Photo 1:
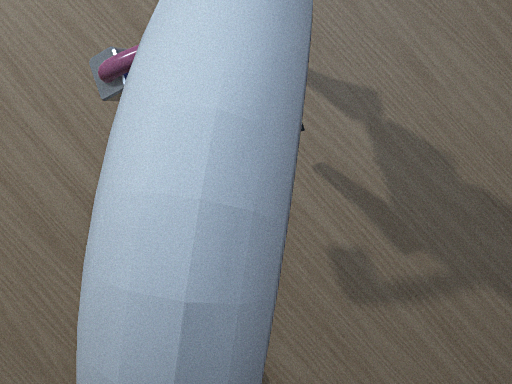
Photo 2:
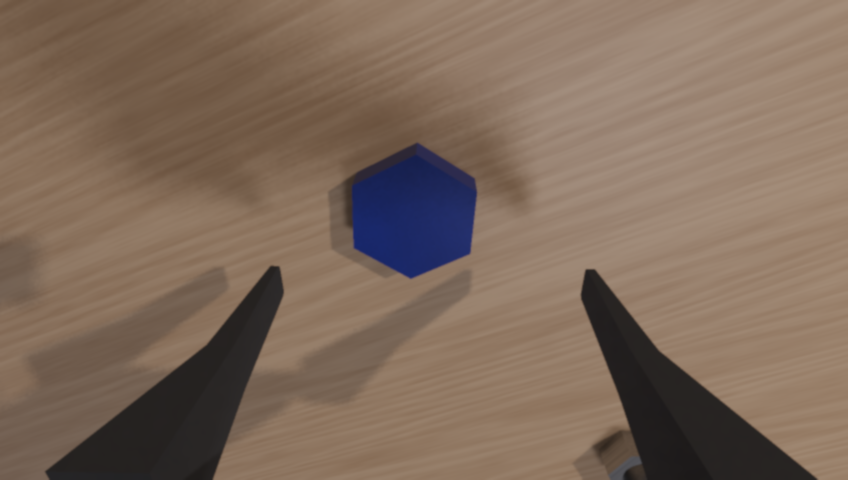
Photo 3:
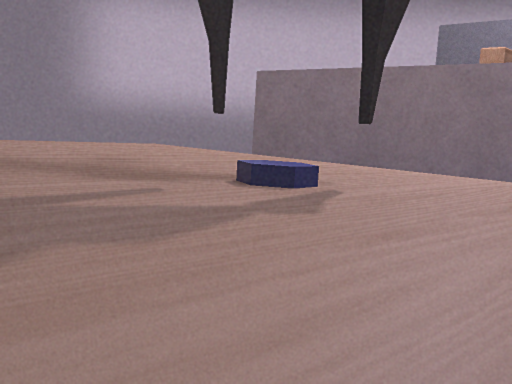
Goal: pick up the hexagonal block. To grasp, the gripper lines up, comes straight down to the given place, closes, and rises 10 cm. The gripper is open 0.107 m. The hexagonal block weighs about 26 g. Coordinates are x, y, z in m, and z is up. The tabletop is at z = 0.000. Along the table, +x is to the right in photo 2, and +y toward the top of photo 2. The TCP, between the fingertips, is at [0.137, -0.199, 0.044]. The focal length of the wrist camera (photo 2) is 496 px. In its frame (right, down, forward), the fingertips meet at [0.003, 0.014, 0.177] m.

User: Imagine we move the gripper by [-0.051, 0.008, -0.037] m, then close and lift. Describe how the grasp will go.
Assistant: A finger hits the hexagonal block on the way in.

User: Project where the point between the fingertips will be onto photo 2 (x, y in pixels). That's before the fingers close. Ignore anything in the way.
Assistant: [308, 212]

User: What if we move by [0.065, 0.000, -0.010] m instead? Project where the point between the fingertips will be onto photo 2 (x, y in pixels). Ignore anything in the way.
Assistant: [607, 267]
